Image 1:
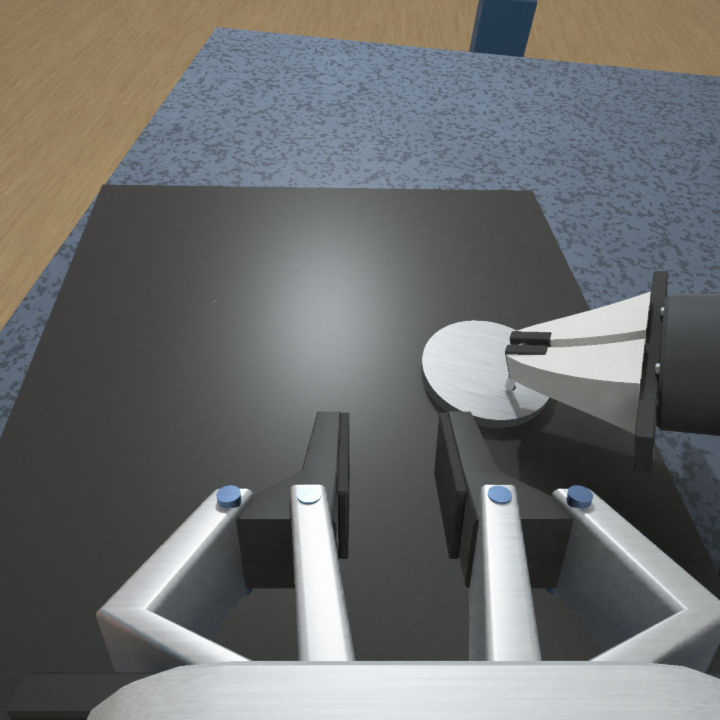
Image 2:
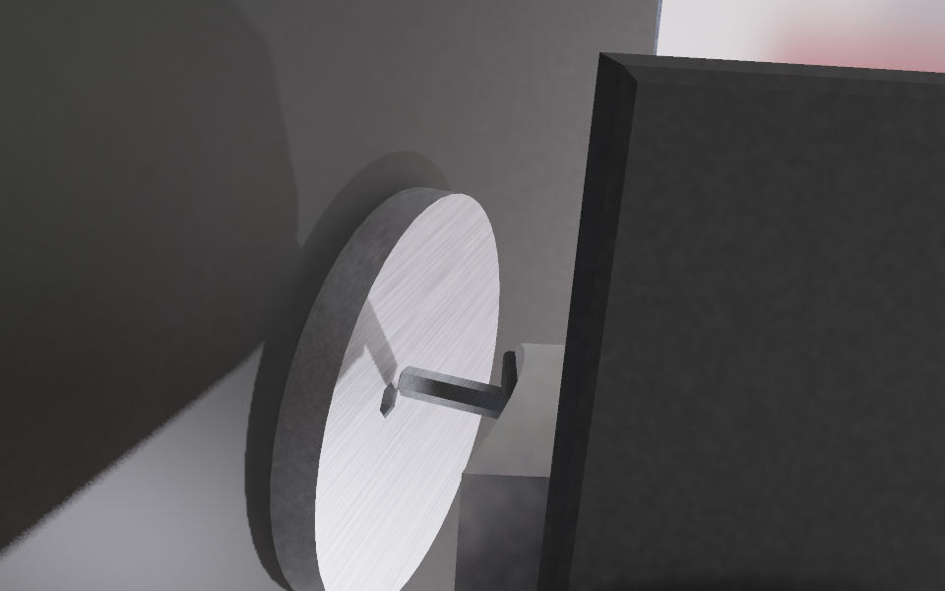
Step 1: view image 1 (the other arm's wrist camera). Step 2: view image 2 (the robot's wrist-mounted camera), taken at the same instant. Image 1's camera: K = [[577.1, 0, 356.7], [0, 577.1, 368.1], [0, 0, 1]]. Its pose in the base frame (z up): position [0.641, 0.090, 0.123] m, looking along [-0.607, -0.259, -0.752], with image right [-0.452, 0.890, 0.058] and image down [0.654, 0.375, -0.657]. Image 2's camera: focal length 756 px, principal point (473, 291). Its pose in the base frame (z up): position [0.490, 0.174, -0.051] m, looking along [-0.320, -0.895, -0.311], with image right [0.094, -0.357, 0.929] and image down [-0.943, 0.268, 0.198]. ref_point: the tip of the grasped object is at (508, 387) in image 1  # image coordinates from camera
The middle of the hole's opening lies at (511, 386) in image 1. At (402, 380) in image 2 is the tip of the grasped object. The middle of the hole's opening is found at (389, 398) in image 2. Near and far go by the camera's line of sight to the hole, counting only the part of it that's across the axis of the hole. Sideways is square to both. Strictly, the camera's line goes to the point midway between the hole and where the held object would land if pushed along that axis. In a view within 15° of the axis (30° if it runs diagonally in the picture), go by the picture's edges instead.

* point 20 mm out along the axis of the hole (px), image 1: (522, 359)
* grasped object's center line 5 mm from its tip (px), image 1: (511, 381)
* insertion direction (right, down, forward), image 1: [-0.06, 0.66, 0.75]
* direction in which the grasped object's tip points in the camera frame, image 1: [-0.03, 0.66, 0.75]
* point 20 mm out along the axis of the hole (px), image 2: (525, 435)
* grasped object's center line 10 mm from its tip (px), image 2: (470, 396)
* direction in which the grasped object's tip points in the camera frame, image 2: [-0.94, -0.18, 0.30]
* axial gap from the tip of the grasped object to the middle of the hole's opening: 1 mm
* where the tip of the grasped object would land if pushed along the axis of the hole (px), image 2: (393, 377)
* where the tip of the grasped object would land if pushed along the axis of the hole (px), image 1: (507, 389)

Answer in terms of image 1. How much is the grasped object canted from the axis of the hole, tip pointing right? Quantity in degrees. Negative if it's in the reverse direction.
+1

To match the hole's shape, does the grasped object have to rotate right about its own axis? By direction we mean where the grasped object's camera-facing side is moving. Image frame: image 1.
yes

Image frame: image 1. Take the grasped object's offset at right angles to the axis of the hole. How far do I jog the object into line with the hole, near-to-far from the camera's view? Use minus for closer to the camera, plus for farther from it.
+3 mm

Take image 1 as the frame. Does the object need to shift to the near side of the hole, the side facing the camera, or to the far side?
far
